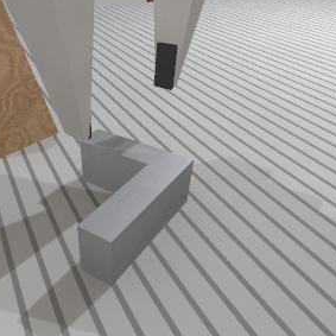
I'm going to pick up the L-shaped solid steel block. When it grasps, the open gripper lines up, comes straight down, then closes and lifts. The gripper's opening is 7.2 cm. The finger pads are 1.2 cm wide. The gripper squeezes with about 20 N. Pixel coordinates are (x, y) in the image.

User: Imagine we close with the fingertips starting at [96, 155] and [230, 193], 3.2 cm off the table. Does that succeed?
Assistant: No.
